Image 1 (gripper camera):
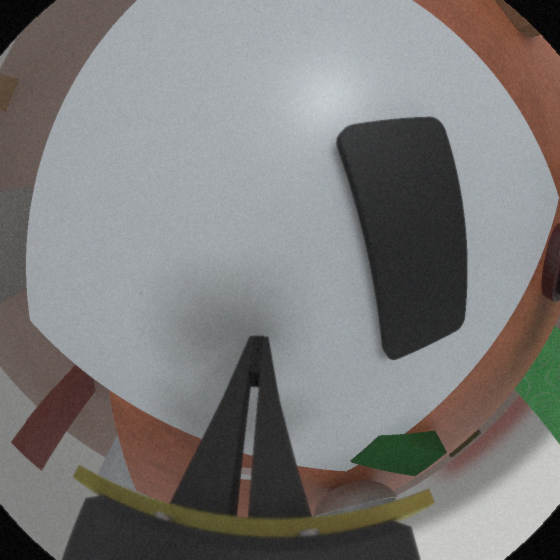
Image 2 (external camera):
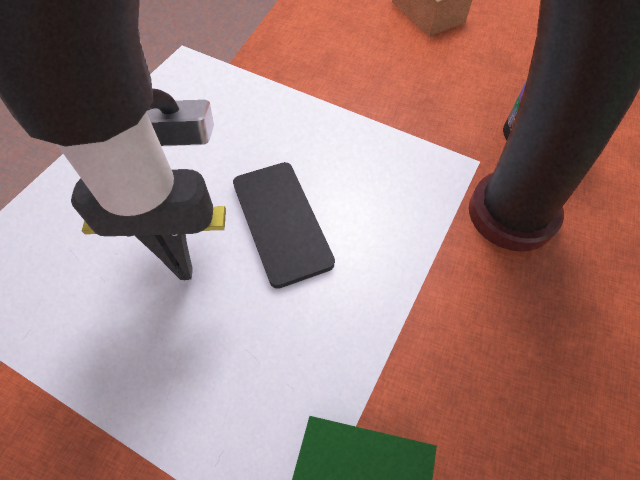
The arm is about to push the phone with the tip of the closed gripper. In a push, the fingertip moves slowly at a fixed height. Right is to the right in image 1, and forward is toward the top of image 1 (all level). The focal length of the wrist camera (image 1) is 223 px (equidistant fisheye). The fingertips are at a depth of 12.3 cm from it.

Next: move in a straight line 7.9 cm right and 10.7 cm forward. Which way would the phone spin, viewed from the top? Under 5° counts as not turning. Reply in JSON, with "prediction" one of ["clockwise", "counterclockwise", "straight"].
{"prediction": "clockwise"}

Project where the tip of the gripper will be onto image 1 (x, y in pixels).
(411, 153)

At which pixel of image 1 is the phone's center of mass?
(422, 245)

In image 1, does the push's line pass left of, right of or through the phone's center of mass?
Left of it
